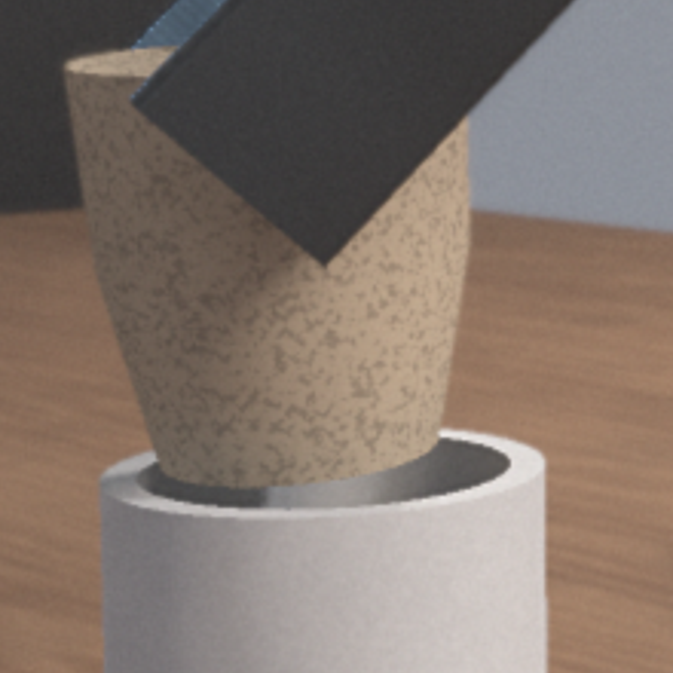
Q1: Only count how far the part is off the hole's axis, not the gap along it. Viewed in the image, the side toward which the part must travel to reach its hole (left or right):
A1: Right

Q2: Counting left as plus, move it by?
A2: -2.4 mm

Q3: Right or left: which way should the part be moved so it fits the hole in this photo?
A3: right

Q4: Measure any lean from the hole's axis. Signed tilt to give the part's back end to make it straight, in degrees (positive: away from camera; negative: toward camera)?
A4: +3°

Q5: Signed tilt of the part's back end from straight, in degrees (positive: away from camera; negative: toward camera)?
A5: -3°

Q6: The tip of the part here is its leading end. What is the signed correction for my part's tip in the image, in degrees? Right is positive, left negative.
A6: -3°

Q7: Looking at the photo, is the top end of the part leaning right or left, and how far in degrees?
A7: Left, 3°

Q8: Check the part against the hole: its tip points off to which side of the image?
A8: Right
